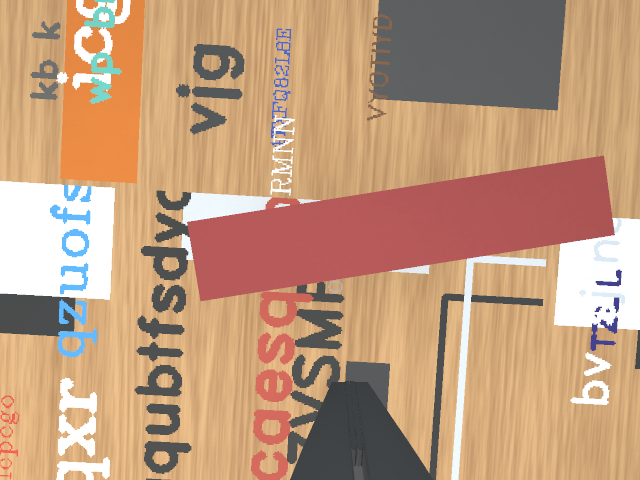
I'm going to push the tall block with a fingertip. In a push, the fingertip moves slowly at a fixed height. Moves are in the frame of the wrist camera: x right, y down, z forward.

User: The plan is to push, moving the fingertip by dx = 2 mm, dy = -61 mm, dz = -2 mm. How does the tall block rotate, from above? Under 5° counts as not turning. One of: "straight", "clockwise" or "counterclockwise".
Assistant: clockwise

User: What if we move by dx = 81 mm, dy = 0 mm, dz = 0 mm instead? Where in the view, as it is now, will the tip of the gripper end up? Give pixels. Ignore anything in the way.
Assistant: (605, 388)

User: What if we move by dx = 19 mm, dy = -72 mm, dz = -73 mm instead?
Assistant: (580, 13)
